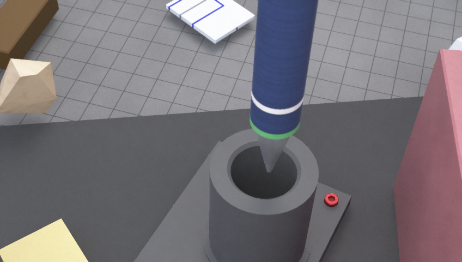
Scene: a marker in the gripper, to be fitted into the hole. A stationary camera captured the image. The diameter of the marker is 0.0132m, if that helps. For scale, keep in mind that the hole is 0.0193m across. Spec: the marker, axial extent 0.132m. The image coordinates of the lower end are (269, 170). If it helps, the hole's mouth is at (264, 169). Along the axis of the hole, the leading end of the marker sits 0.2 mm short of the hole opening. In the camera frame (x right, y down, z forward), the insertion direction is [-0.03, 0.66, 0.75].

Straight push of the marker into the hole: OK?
Yes. It's lined up and straight, so push it straight in.

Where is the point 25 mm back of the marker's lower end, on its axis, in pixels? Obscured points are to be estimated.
(275, 111)

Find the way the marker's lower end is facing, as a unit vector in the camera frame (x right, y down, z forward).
[-0.03, 0.66, 0.75]

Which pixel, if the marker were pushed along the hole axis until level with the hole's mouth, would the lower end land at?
(269, 171)
